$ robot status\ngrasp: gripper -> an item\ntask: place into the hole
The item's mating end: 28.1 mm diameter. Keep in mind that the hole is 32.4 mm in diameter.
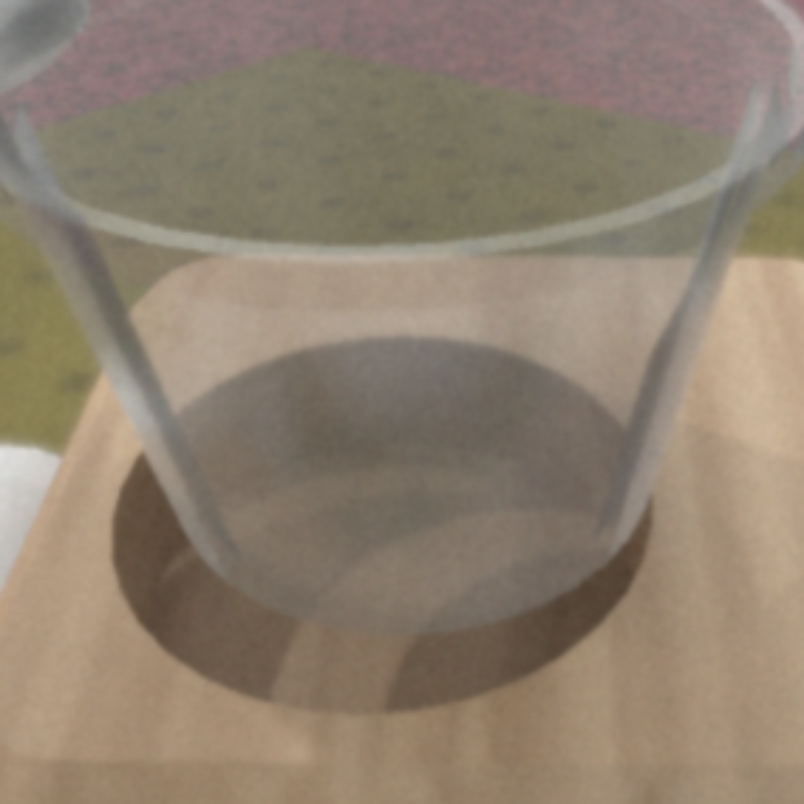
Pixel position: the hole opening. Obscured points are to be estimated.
(385, 491)
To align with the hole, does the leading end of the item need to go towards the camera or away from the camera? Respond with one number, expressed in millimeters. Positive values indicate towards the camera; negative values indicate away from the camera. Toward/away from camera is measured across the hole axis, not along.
+0.2
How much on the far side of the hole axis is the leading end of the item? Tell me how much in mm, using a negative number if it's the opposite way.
+0.2
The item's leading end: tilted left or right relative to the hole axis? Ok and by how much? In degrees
0°
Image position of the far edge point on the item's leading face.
(404, 316)
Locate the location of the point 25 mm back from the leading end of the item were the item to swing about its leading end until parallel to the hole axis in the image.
(392, 46)
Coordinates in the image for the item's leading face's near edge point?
(432, 633)
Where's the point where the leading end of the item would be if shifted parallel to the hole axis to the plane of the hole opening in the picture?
(418, 485)
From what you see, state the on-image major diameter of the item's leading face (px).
476 px
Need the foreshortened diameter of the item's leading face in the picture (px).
317 px
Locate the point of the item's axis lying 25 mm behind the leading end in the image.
(392, 46)
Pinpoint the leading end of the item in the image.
(416, 449)
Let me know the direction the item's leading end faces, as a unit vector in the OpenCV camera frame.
[0.00, 0.80, 0.60]
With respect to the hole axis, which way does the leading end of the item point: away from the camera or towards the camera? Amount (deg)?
0°
